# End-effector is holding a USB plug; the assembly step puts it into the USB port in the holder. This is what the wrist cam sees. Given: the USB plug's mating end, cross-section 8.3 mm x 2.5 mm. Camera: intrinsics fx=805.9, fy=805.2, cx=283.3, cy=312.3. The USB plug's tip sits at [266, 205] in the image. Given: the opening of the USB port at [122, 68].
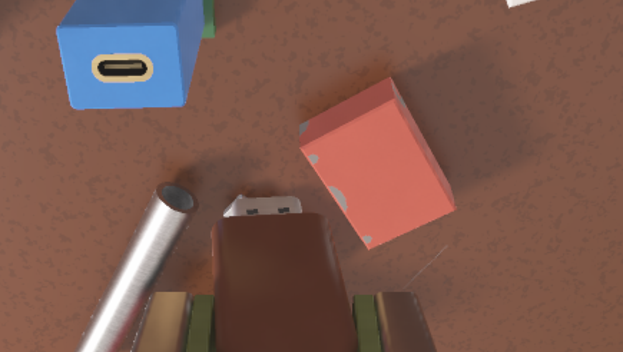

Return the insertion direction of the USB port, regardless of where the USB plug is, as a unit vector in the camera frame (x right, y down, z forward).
[0.00, -0.61, 0.79]
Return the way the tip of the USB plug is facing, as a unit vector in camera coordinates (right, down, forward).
[-0.09, -0.63, 0.77]
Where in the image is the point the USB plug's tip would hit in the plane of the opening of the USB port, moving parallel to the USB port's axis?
[271, 49]
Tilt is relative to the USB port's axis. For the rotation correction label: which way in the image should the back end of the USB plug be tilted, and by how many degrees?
Left, 6°
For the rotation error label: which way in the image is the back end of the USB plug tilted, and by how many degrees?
Right, 6°
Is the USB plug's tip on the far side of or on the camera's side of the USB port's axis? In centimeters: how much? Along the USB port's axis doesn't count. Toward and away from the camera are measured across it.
camera's side, 1.08 cm
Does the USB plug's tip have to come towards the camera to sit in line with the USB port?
no
